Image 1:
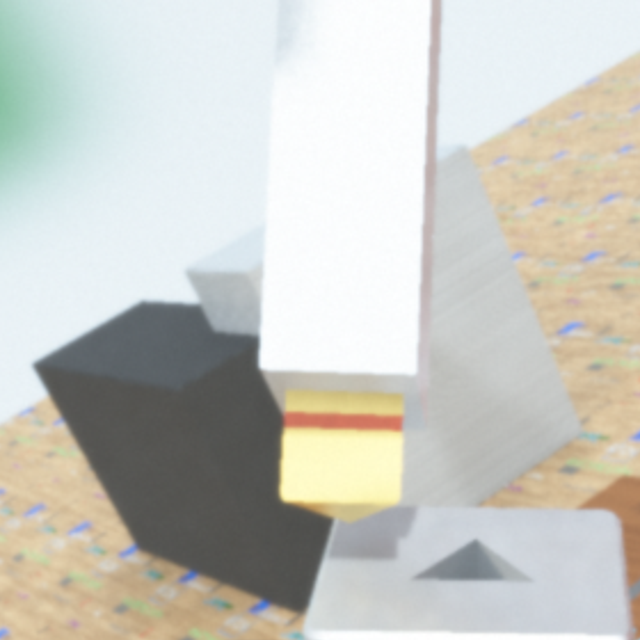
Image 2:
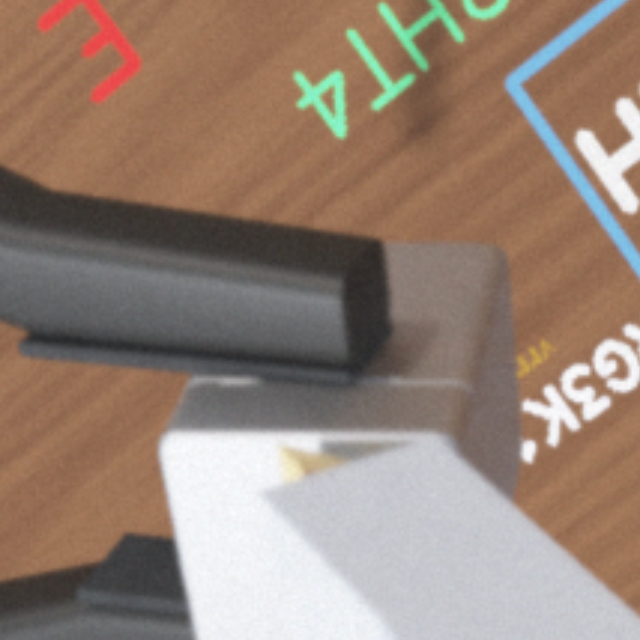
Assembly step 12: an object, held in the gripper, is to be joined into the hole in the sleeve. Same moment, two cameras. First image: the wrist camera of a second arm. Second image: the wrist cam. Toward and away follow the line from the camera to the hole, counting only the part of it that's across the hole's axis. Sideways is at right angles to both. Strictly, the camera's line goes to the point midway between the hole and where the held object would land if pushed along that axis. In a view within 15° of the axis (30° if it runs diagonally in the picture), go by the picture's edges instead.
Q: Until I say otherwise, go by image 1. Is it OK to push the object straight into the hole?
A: No. Swing the object's back end 3.3° left and 34.3° towards the camera, pivoting on its tip. Shift the object 9.3 mm right and 1.5 mm towards the camera. Then guide it straight in.
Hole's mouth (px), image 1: (473, 565)
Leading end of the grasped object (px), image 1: (343, 509)
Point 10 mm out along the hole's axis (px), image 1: (473, 433)
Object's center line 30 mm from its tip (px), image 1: (360, 109)
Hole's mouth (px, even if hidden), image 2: (324, 560)
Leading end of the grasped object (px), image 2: (310, 480)
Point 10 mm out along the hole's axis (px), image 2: (302, 628)
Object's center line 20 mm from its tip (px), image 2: (431, 601)
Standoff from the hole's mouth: 3.9 mm
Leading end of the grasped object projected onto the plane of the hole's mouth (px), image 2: (319, 456)
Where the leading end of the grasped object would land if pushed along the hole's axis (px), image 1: (345, 559)
